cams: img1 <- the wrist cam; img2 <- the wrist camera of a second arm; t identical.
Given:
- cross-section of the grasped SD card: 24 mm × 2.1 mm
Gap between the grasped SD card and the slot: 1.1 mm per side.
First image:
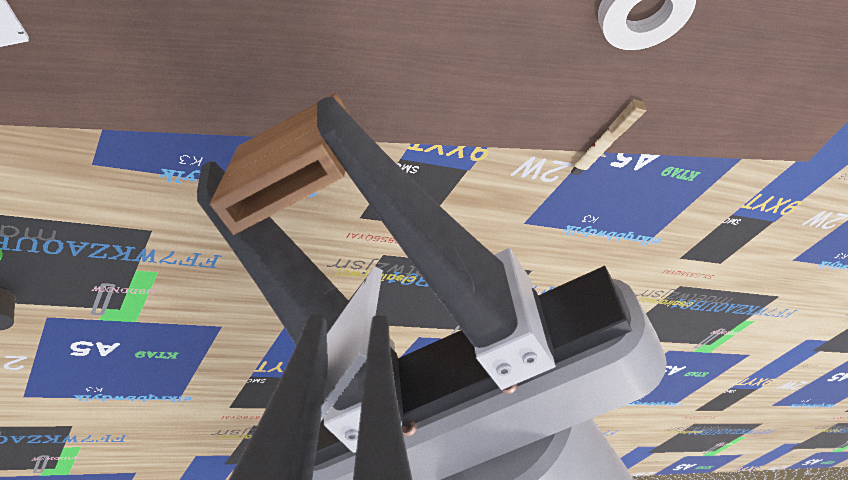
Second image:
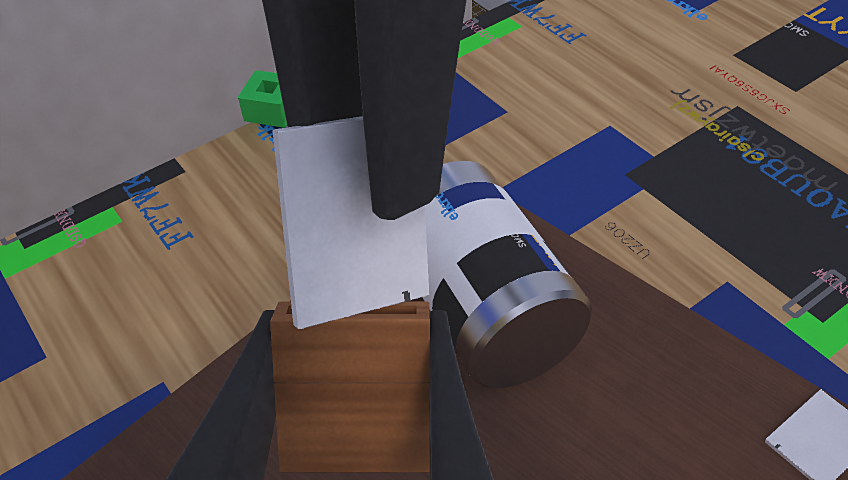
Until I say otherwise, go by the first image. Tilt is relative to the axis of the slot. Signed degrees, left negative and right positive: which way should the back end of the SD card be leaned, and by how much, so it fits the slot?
+2°

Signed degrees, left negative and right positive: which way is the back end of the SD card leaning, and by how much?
-2°

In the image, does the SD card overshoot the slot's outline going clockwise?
No.

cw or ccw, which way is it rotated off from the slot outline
ccw

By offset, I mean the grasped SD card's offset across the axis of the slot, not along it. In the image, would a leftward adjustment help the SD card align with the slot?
Yes

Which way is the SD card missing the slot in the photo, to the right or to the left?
It's missing it to the right.

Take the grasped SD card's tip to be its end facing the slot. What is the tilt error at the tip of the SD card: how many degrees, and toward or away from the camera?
2° toward the camera

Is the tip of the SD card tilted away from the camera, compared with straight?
No

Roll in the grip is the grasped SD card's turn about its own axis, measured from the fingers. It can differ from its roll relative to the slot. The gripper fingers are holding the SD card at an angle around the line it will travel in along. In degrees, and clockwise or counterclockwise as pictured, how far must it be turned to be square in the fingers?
30 degrees, counterclockwise

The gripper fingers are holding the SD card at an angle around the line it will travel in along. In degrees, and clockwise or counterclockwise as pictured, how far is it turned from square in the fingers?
30 degrees, clockwise

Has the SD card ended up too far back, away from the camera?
Yes

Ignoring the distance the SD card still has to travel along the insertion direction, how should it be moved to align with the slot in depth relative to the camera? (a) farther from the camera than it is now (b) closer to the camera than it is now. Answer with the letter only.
b

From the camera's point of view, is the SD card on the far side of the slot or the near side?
The far side
